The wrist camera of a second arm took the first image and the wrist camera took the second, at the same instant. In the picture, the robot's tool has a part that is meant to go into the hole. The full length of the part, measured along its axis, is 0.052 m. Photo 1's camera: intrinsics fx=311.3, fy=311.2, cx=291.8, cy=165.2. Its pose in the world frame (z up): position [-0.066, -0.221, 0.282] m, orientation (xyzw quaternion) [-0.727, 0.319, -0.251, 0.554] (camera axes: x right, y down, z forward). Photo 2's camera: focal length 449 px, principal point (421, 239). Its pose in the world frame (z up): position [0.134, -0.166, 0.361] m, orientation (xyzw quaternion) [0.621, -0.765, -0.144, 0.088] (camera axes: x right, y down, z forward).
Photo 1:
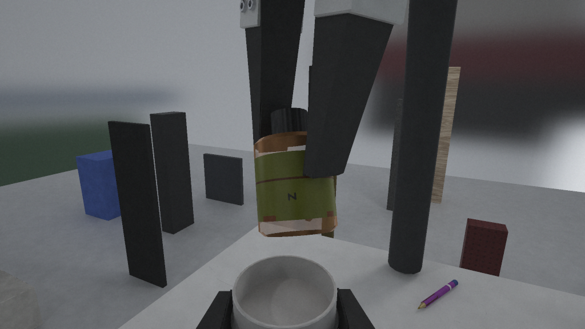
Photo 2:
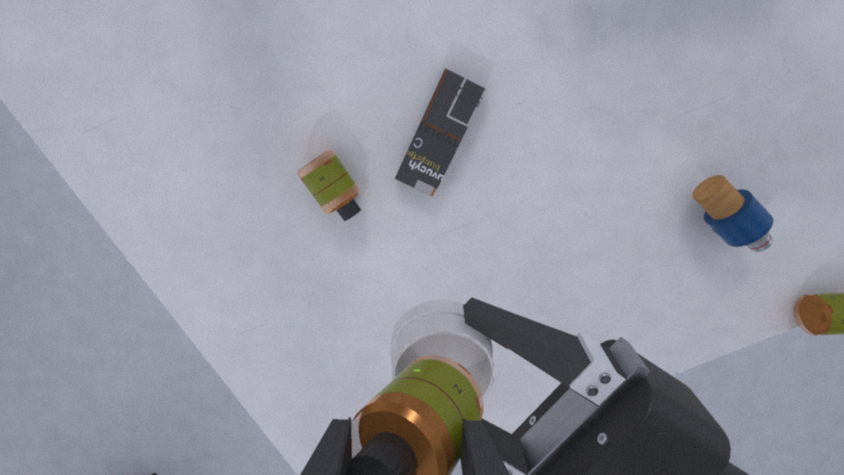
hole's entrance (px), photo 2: (443, 375)
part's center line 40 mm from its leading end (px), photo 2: (392, 457)
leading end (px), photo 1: (298, 233)

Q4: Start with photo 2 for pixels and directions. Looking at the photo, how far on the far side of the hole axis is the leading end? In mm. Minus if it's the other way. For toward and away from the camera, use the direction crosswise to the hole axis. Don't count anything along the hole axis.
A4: -8.4

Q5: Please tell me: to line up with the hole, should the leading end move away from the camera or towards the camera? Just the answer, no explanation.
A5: away
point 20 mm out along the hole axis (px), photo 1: (284, 245)
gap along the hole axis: 22.0 mm
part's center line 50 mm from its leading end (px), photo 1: (289, 118)
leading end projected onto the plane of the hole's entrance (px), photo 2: (439, 359)

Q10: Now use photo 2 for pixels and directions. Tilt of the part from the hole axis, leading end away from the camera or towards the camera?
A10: away

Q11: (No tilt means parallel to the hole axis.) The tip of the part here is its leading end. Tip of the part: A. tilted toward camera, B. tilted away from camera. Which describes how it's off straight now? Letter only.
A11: B
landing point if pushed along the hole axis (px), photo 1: (297, 276)
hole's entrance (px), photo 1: (284, 285)
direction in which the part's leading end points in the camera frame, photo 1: [0.08, 0.99, -0.14]
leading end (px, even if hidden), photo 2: (442, 395)

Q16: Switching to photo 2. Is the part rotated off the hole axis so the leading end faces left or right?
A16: right

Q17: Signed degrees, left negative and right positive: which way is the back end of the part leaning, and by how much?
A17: -24°

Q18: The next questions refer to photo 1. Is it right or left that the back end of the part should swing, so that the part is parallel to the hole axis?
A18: right

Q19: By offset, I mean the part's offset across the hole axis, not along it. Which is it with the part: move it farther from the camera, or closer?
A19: Move it closer to the camera, 6.4 mm.

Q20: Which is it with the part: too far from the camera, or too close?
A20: Too far from the camera, 6.4 mm.
